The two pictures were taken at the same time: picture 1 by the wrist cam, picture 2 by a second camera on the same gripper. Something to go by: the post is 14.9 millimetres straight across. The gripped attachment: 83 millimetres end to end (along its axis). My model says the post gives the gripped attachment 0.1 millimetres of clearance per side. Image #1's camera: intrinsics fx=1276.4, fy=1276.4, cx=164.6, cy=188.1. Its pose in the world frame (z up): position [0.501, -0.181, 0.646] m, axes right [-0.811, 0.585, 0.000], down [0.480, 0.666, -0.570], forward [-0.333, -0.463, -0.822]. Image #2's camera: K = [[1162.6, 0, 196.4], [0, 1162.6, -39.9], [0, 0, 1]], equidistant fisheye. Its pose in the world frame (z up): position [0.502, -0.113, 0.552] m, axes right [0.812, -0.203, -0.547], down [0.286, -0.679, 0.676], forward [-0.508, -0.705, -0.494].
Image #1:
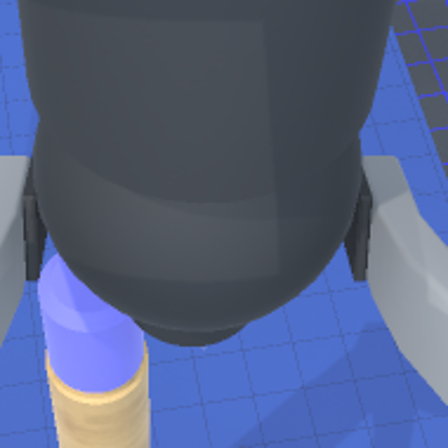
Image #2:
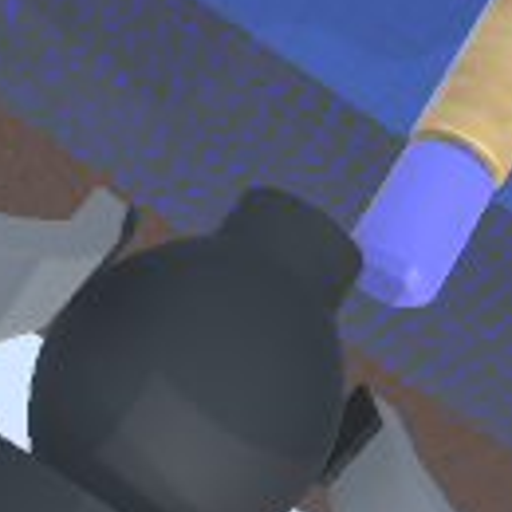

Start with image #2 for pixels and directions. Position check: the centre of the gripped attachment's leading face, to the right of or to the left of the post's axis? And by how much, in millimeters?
left, 13.3 mm

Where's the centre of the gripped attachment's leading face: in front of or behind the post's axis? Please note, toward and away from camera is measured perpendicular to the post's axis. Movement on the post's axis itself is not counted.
in front

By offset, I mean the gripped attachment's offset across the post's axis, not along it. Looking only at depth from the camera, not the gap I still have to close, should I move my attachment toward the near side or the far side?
Toward the far side.

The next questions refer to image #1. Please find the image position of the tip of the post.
[89, 279]

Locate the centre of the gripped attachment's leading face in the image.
[190, 285]

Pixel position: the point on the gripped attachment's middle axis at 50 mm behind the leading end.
[202, 45]

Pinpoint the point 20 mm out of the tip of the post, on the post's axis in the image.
[81, 199]

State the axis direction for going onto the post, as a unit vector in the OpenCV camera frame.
[0.00, 0.57, 0.82]

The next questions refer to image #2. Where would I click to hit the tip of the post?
[380, 285]

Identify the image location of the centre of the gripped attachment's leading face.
[303, 231]

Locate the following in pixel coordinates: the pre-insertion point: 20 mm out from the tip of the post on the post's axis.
[308, 401]

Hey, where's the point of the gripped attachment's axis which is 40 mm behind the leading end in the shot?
[135, 468]

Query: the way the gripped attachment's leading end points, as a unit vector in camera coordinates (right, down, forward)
[0.56, -0.68, 0.48]

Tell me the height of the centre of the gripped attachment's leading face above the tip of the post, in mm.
1.4 mm

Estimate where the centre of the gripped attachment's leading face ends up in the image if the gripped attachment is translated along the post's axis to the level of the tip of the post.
[308, 223]

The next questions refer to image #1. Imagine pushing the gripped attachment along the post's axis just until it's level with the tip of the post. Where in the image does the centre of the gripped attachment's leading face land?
[190, 290]
